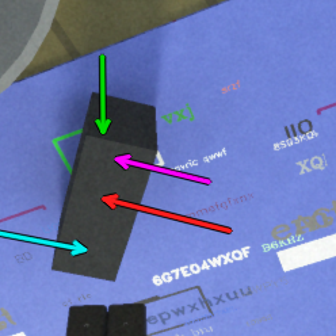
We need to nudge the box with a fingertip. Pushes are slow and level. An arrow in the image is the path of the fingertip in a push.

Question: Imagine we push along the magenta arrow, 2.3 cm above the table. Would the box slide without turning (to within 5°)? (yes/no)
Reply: no
